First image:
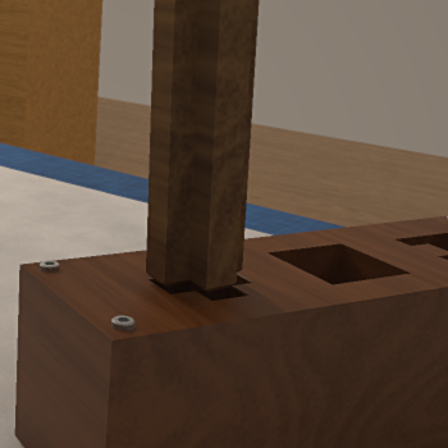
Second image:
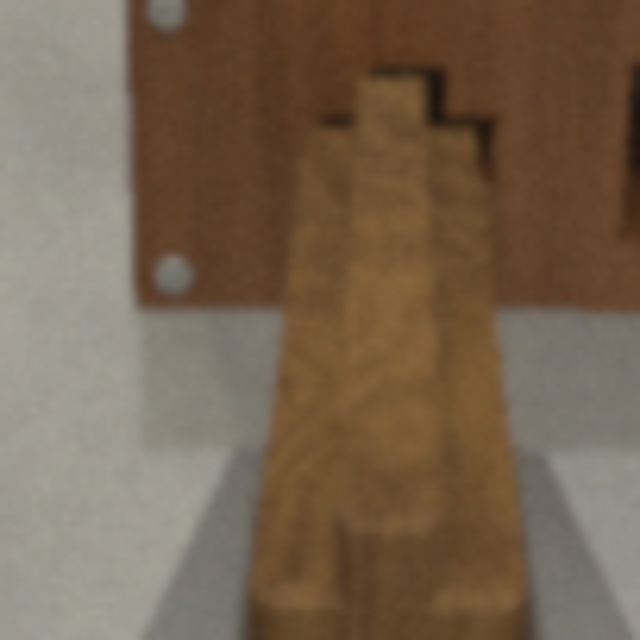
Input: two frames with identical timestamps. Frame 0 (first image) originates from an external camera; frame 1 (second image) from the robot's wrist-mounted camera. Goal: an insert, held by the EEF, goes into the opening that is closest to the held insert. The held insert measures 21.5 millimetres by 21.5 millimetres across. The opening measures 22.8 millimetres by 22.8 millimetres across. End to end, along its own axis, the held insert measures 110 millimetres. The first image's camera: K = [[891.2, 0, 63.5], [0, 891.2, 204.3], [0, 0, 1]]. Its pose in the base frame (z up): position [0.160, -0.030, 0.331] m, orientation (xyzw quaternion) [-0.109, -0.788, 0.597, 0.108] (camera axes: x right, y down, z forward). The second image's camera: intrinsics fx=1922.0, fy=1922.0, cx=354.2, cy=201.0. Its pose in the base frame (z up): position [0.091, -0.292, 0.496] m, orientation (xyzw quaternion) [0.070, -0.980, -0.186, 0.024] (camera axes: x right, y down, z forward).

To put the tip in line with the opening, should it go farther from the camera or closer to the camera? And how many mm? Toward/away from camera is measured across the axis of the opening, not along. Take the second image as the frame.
Farther, 0.4 mm
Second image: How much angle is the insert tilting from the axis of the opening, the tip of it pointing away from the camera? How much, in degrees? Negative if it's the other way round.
0
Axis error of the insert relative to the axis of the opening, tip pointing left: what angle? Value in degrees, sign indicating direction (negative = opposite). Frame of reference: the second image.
-2
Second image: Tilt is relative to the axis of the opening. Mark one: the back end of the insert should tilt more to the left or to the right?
right
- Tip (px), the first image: (194, 275)
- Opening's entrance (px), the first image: (201, 281)
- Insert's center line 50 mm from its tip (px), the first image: (204, 62)
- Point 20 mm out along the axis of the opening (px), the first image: (208, 199)
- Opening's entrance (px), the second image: (406, 151)
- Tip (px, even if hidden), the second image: (390, 155)
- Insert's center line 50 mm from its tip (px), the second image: (389, 316)
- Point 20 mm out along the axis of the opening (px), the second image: (414, 208)
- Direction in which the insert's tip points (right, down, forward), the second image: [0.02, -0.36, 0.93]
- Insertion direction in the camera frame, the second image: [-0.02, -0.37, 0.93]
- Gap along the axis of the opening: 1.5 mm
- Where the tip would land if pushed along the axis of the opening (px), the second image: (389, 151)
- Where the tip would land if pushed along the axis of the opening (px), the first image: (193, 281)
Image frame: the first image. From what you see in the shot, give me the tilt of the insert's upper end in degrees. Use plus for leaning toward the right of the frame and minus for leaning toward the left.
-2°
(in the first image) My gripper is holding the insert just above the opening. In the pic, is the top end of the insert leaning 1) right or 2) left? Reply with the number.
2
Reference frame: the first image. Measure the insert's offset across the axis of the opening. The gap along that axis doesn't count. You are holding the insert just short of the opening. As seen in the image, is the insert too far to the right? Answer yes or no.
No
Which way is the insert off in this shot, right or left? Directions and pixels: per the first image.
It's off to the left.
